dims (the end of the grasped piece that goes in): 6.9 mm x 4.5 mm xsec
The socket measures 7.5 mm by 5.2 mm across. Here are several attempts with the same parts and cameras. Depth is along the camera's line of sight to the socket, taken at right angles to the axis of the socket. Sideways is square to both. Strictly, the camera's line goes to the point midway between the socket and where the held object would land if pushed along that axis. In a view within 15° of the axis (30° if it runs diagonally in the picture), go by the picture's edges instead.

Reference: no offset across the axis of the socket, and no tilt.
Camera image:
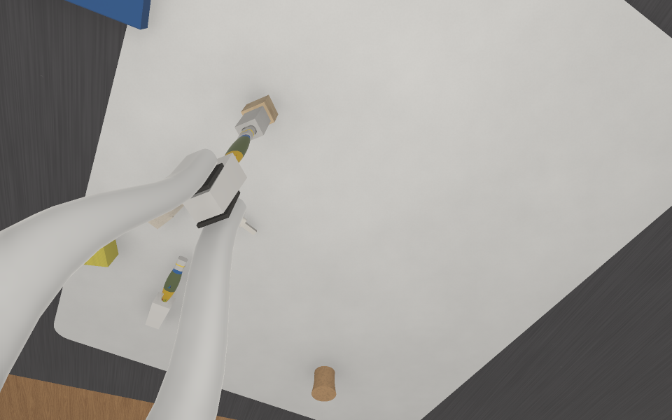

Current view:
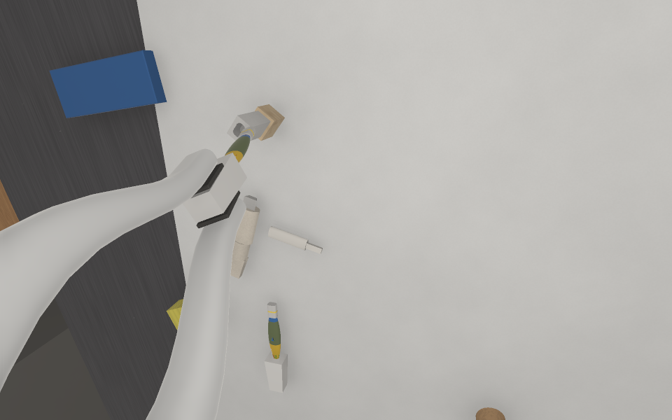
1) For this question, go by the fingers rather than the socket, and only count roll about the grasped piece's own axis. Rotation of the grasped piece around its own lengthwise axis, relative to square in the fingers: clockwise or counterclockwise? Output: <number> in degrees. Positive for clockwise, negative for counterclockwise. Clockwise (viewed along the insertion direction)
0
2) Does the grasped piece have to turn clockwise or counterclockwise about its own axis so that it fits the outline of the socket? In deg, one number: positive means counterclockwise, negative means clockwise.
31
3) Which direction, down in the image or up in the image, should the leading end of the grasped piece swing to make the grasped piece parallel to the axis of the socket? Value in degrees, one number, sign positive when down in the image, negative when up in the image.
14
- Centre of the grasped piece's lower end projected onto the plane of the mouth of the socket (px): (250, 131)
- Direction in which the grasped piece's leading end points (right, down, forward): [0.01, -0.51, 0.86]
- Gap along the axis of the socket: 1.1 mm

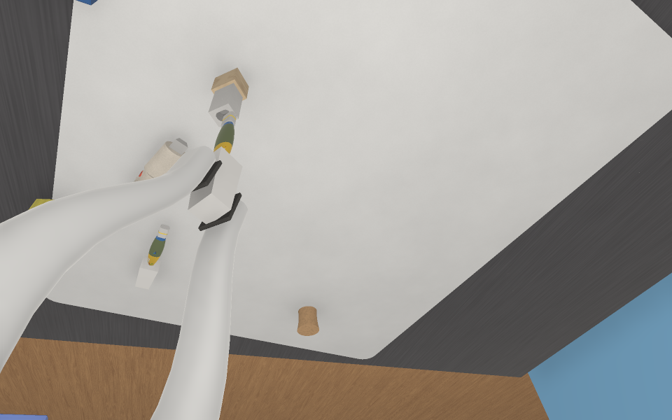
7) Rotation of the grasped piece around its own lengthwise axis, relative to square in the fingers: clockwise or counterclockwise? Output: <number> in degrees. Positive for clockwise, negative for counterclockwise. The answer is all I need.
-13
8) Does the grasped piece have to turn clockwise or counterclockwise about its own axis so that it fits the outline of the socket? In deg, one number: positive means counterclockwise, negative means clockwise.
-12
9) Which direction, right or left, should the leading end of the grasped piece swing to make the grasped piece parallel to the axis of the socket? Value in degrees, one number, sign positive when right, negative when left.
0
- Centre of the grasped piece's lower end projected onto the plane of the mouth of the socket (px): (231, 112)
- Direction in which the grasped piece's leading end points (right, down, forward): [-0.13, -0.61, 0.79]
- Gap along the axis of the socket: 4.7 mm

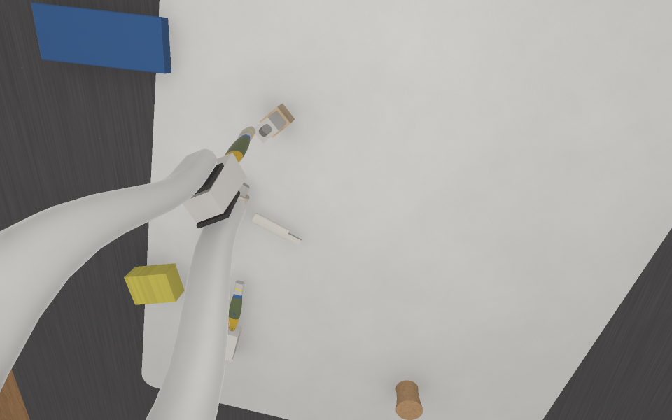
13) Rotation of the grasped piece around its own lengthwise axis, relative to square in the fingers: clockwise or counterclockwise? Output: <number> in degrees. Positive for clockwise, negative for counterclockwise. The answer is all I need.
0
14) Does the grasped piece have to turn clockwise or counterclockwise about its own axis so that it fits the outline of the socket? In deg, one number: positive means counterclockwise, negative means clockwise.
16
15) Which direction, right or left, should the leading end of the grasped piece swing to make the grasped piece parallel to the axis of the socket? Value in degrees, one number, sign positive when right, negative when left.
4
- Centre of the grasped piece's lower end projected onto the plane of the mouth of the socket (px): (257, 125)
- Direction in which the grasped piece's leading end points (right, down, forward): [0.01, -0.51, 0.86]
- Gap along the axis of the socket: 16.3 mm

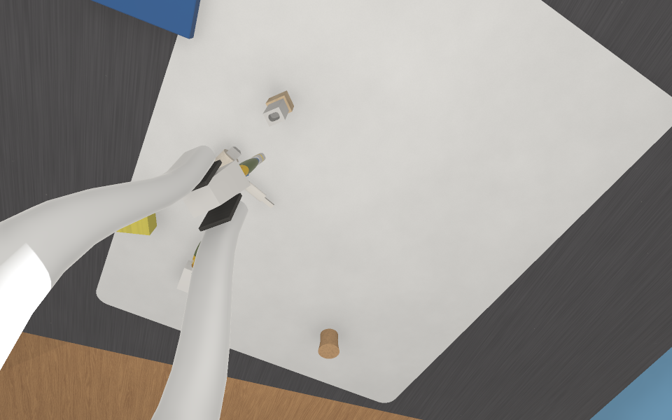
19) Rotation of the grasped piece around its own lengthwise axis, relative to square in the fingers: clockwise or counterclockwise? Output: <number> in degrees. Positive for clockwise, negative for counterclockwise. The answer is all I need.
-4
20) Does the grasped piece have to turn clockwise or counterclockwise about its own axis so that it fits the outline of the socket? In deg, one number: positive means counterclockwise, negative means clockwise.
-4
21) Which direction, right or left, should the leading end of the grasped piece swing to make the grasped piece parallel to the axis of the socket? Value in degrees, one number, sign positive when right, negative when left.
-9
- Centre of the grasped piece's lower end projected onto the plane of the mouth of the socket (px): (275, 123)
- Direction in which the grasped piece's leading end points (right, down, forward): [0.07, -0.31, 0.95]
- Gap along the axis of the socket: 62.0 mm

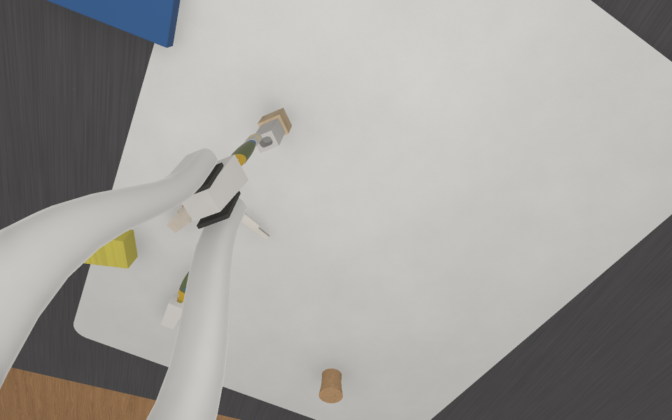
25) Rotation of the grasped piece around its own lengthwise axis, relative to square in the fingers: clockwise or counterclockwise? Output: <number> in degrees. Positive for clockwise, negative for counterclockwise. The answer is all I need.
0
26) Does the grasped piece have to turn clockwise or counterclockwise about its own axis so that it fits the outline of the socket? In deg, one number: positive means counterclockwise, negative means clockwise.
0
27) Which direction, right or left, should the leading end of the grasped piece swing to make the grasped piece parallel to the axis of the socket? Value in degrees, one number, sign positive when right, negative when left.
-2
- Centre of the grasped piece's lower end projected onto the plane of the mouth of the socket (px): (260, 130)
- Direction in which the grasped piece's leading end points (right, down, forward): [0.06, -0.47, 0.88]
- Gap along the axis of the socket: 11.6 mm

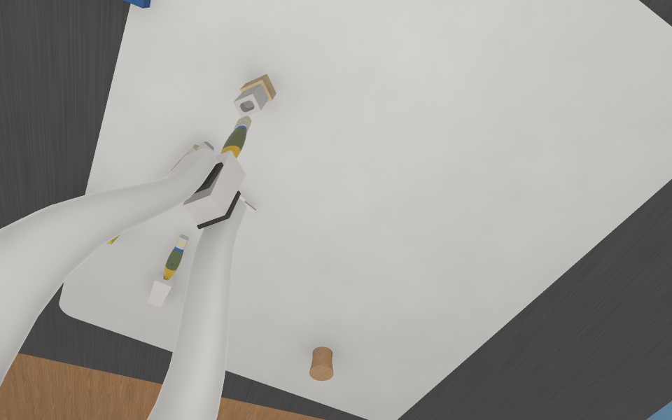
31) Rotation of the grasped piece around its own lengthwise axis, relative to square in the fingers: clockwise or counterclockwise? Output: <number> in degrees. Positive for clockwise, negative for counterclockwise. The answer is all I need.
0
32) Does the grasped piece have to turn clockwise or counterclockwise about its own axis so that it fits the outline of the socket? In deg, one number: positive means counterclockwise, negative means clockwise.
0
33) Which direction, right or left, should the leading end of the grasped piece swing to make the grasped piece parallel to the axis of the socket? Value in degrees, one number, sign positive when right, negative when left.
2
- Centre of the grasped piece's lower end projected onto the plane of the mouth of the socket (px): (250, 112)
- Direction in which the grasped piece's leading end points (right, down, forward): [-0.01, -0.59, 0.81]
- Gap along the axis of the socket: 13.9 mm

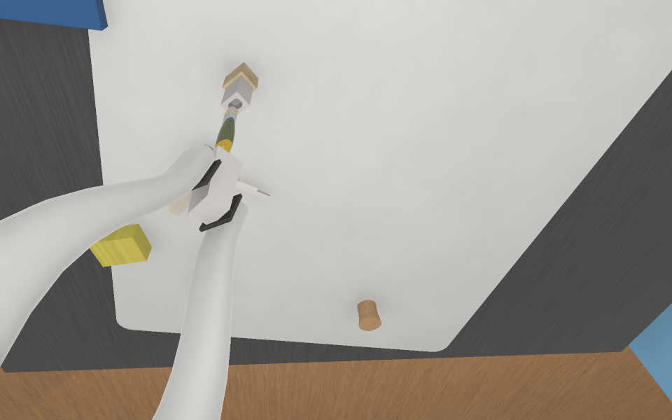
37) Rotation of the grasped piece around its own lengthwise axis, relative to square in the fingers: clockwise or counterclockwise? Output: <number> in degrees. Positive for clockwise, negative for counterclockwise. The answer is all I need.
-20
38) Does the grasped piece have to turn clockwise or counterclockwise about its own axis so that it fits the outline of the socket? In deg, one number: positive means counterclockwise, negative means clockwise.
-7
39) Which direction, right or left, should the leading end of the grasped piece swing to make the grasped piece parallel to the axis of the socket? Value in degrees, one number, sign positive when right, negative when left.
1
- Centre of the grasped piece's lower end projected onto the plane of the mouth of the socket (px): (233, 102)
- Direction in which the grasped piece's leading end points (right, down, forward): [-0.11, -0.64, 0.76]
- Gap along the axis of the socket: 11.6 mm
